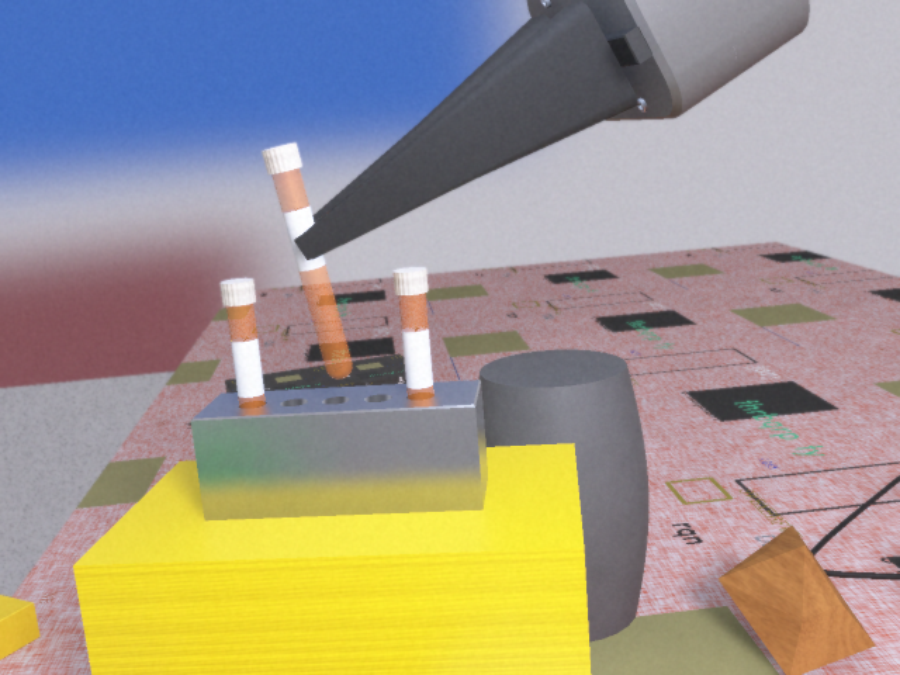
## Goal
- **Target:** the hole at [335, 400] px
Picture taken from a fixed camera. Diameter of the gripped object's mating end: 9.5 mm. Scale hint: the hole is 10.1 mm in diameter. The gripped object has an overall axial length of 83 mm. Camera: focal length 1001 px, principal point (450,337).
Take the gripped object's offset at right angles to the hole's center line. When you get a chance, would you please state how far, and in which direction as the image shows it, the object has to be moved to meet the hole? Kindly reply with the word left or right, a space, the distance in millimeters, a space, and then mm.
left 3.1 mm
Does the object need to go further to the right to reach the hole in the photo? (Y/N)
N
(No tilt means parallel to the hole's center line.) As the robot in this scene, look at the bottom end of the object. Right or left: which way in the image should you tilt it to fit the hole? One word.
left
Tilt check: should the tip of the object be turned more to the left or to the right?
left
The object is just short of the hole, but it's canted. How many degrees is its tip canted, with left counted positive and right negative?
-9°
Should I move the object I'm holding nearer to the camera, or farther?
I should move it farther.
